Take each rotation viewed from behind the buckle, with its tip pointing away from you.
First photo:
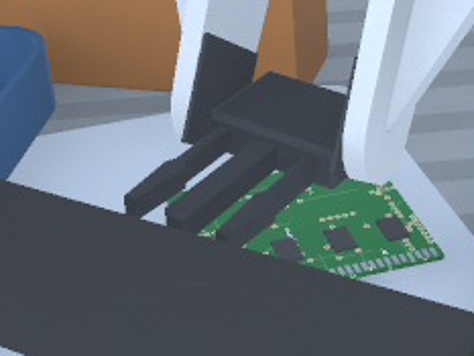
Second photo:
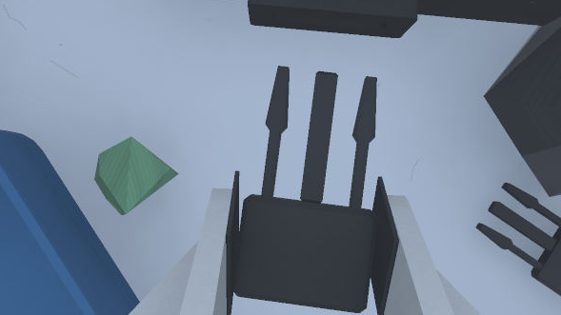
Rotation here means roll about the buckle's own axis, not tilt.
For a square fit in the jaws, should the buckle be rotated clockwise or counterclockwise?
Clockwise
